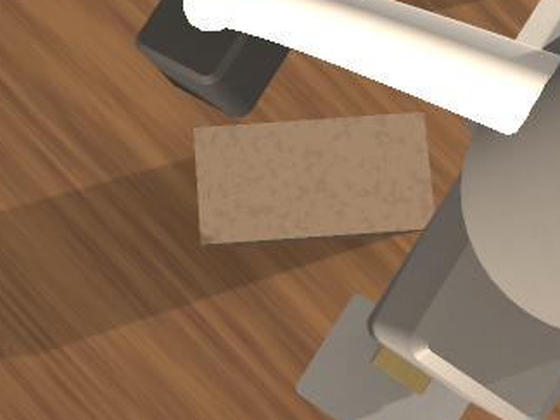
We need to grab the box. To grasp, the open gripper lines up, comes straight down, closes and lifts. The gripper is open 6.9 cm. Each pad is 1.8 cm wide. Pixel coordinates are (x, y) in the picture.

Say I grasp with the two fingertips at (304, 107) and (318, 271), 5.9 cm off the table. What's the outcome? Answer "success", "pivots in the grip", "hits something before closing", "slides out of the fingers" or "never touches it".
success
